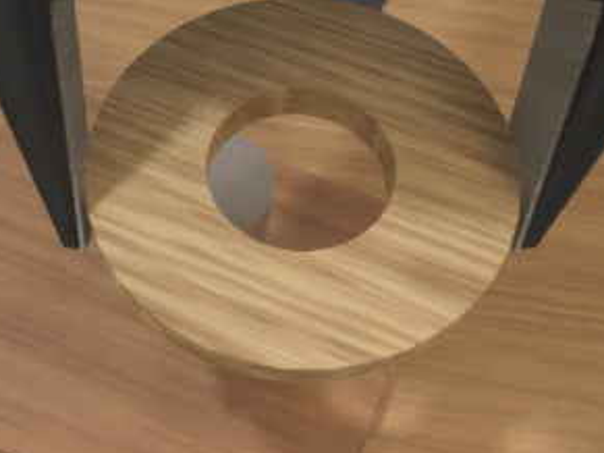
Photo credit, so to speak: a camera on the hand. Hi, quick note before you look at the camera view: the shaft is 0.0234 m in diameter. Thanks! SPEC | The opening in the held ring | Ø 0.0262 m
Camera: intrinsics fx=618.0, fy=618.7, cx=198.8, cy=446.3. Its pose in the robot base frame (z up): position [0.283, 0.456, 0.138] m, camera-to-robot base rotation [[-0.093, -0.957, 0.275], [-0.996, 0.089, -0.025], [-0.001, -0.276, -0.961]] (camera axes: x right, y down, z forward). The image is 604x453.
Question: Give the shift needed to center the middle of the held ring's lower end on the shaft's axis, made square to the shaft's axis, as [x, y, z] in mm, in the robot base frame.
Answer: [17.4, 10.5, 0.0]

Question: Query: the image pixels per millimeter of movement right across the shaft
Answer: 5.5

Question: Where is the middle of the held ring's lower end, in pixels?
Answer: (295, 189)

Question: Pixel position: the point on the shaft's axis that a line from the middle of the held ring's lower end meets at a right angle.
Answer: (211, 98)

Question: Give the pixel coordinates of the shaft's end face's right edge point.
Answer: (274, 187)

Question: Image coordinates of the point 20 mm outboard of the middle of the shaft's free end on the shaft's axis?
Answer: (211, 89)

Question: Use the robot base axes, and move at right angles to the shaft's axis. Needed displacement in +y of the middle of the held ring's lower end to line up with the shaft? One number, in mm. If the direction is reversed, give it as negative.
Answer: 10.5

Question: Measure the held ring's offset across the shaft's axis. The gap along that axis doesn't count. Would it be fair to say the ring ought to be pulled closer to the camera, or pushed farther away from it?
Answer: pushed

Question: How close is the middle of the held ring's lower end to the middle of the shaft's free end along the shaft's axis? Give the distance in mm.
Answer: 18.3 mm

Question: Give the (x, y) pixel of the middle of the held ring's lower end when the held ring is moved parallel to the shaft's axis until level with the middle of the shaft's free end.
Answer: (280, 261)

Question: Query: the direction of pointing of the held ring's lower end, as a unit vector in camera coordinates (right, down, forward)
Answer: [0.01, 0.26, 0.97]

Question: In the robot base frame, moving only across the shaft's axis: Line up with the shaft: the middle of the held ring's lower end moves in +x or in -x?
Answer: +x

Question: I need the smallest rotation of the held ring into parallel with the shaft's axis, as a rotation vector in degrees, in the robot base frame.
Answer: [1, 1, 0]

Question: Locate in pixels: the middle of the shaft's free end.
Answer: (209, 181)
